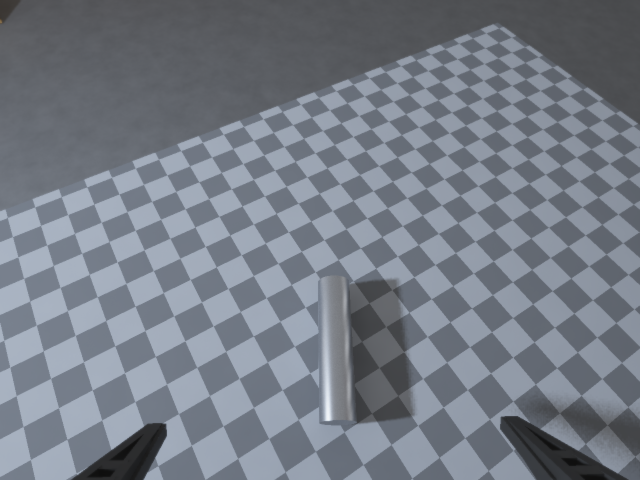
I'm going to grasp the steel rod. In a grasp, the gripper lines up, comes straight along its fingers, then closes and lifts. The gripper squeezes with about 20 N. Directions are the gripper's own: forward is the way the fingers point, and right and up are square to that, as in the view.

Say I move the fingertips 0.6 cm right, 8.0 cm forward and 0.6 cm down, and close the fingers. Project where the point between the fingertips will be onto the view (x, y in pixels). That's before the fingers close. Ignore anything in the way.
[336, 344]

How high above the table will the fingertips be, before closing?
0.9 cm

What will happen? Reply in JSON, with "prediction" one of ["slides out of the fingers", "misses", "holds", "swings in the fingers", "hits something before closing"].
{"prediction": "holds"}

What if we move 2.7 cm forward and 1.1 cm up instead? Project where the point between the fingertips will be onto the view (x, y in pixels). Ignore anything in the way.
[330, 357]
